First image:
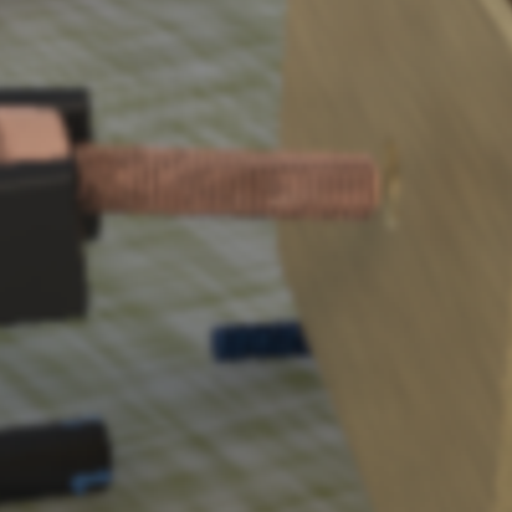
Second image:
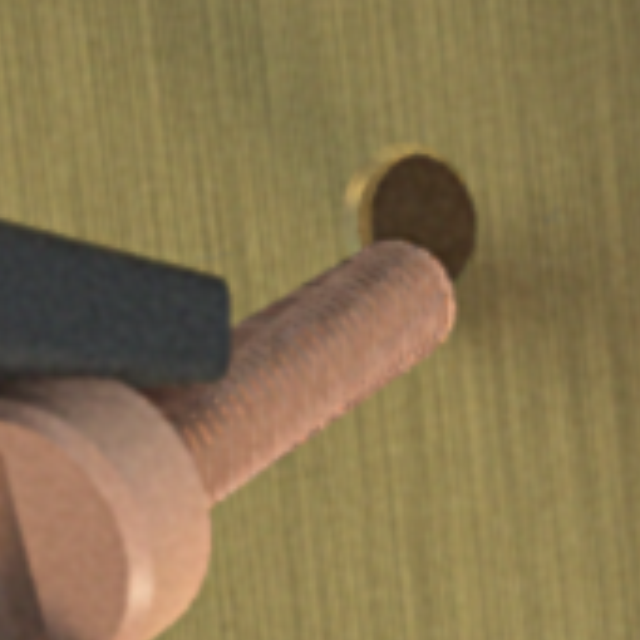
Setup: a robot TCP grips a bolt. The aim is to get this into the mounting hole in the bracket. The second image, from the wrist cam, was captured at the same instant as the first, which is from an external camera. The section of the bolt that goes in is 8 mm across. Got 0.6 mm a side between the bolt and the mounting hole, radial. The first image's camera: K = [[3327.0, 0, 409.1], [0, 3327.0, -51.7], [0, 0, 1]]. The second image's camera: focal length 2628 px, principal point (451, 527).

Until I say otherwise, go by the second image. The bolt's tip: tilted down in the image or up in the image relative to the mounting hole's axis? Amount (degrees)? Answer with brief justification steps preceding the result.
Tip at (401, 298)
30 mm back along its center line: (165, 451)
If it were straight, that would be at (91, 355)
The difference has a component of 105.1 px down in the image
At about 18.51 px/mm, that's 105.1 / 18.51 = 5.7 mm
Its back end leans asin(5.7 / 30) = 11° that way, so its tip points up in the image
So: up, 11 degrees

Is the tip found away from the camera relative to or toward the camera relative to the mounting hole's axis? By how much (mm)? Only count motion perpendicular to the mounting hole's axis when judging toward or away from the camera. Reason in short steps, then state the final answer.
The second image: tip at (401, 298), mounting hole at (409, 225)
The first image: tip at (367, 188), mounting hole at (390, 182)
Let g be the gap along the axis, d the offset away from the second image's camera, and s the offset downward in the second image
s ≈ 4.5 mm
In the second image it looks 1.2 mm out along the axis: 0.56 g + 0.83 d - 0.02 s = 1.2
In the first image it looks 2.7 mm out along the axis: 0.98 g + 0.07 d - 0.19 s = 2.7
Solving: g = 3.7 mm, d = -0.9 mm
So: toward, 0.9 mm

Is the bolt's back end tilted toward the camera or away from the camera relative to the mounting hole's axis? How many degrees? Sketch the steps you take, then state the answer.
Tip at (401, 298)
30 mm back along its center line: (165, 451)
If it were straight, that would be at (91, 355)
The difference has a component of 47.2 px toward the camera
At about 14.07 px/mm, that's 47.2 / 14.07 = 3.4 mm
Its back end leans asin(3.4 / 30) = 7° that way, so its tip points away from the camera
So: toward, 7 degrees
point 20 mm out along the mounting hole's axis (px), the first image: (220, 185)
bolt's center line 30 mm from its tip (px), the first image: (120, 180)
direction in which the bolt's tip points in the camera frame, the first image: [0.91, 0.06, 0.41]
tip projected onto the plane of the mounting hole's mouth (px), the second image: (432, 292)
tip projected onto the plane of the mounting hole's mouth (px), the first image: (398, 187)
